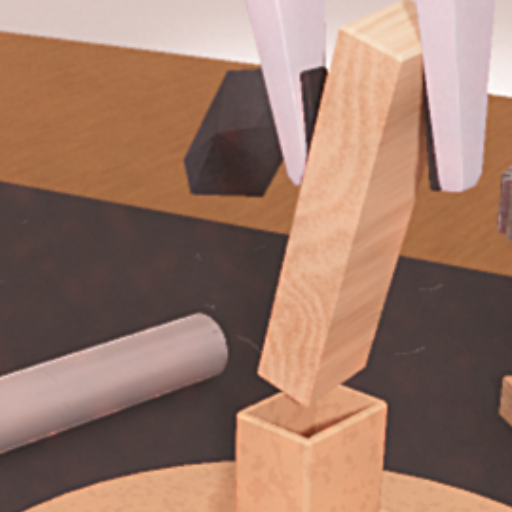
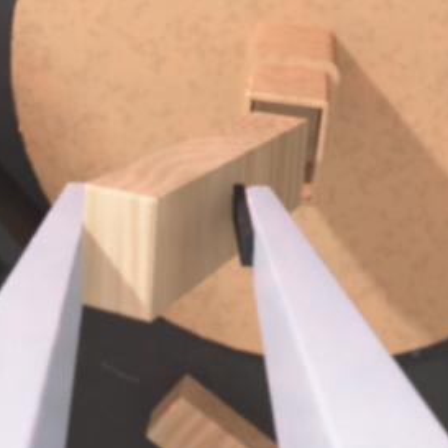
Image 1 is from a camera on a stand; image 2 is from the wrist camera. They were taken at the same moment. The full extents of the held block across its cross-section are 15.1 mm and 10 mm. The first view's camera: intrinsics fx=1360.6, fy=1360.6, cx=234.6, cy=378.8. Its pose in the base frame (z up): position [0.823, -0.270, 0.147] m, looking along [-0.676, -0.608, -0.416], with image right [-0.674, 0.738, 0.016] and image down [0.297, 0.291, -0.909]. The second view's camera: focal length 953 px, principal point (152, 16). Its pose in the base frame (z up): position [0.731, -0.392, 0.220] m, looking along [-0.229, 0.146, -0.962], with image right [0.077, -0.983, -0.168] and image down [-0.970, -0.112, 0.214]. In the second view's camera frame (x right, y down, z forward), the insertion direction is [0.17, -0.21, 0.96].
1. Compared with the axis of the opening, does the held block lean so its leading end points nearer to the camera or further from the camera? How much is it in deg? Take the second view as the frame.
further, 7°
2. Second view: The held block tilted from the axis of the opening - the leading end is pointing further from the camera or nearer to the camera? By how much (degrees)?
further, 7°
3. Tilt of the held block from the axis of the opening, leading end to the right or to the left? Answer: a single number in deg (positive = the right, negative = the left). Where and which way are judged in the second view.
18
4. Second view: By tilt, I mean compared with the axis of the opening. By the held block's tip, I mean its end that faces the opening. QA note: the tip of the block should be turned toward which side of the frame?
Left
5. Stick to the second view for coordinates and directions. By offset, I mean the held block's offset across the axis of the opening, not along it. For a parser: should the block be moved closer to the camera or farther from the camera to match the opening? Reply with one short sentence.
It should be moved farther from the camera.
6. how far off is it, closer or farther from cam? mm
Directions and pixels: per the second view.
closer, 1 mm
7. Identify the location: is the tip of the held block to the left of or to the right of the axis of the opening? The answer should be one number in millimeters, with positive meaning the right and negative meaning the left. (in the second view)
0
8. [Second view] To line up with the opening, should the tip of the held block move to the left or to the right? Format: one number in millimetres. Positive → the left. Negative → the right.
0
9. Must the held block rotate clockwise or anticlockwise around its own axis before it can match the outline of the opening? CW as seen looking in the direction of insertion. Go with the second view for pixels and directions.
clockwise
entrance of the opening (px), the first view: (312, 407)
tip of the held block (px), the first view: (311, 372)
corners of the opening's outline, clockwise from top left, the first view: (244, 412), (317, 379), (379, 402), (307, 438)
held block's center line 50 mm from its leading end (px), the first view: (386, 94)
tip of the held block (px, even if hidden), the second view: (278, 157)
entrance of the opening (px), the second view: (281, 150)
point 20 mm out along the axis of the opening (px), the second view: (277, 193)
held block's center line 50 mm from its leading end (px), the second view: (152, 231)
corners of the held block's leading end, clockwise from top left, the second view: (257, 114), (306, 121), (300, 200), (252, 191)
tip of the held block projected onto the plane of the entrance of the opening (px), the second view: (280, 144)
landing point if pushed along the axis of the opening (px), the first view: (309, 410)
